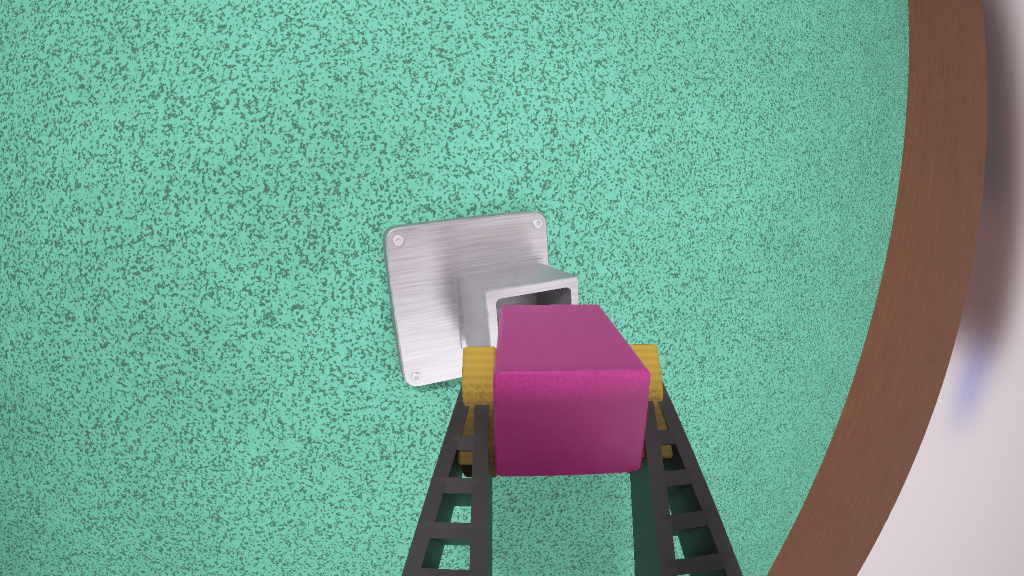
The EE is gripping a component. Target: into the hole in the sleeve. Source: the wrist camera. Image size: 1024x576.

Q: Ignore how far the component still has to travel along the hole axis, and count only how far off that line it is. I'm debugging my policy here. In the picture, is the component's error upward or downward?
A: Upward
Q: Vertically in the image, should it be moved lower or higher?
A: Lower
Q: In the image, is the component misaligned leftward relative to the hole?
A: Yes
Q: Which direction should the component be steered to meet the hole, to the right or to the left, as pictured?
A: It should be steered to the right.
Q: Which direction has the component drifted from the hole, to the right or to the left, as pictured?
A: It has drifted to the left.
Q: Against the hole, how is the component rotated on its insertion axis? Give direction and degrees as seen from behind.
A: Clockwise 4°
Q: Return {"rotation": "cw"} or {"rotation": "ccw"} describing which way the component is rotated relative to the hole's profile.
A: {"rotation": "cw"}
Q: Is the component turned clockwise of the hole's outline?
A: Yes.
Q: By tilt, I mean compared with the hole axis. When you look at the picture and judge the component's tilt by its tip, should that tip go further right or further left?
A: The tip should go further left.
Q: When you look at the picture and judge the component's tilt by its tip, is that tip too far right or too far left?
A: The tip is too far right.
